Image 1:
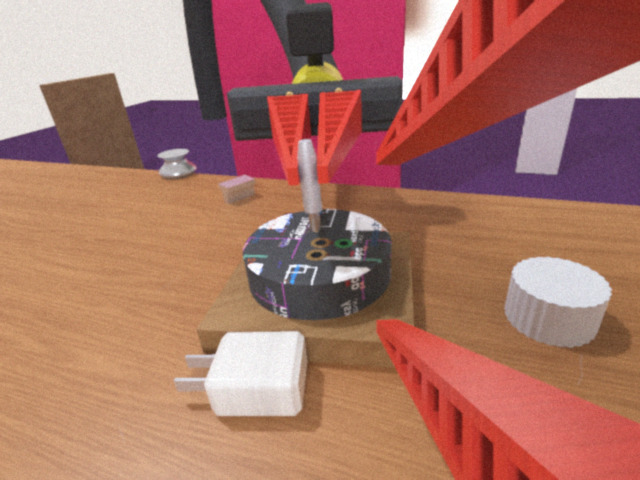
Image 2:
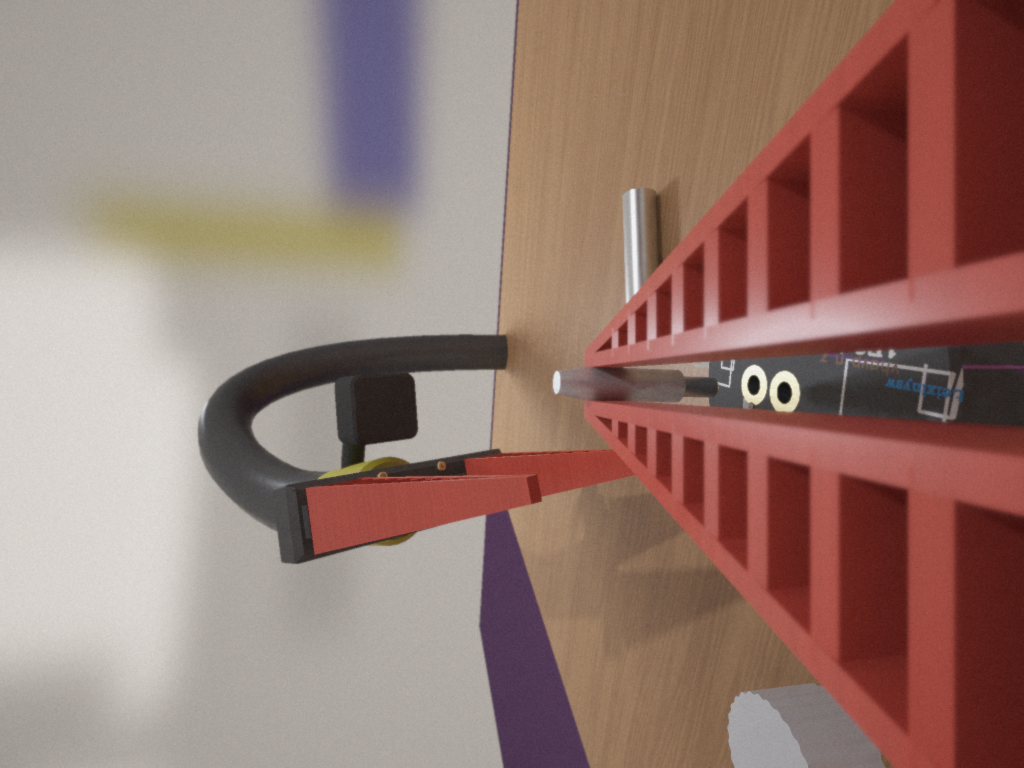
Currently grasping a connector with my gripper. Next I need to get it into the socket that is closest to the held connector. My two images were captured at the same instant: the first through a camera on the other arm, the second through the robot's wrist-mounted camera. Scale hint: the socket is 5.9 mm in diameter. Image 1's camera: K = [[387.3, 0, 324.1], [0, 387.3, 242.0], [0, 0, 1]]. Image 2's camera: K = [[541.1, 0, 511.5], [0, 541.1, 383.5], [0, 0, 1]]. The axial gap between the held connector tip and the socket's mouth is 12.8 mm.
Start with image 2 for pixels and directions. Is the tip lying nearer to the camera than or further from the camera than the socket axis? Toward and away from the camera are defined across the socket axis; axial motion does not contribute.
nearer

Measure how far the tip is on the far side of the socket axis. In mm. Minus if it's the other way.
-2
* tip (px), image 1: [315, 230]
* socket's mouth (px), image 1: [316, 254]
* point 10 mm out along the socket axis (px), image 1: [314, 237]
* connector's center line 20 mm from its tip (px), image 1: [311, 192]
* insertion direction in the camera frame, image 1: [0.07, 0.87, 0.49]
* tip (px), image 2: [714, 387]
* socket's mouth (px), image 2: [753, 385]
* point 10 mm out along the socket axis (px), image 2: [720, 385]
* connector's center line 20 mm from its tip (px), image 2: [644, 385]
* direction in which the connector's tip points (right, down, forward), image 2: [0.98, 0.03, 0.22]
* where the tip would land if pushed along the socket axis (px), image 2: [757, 387]
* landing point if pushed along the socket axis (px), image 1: [317, 253]
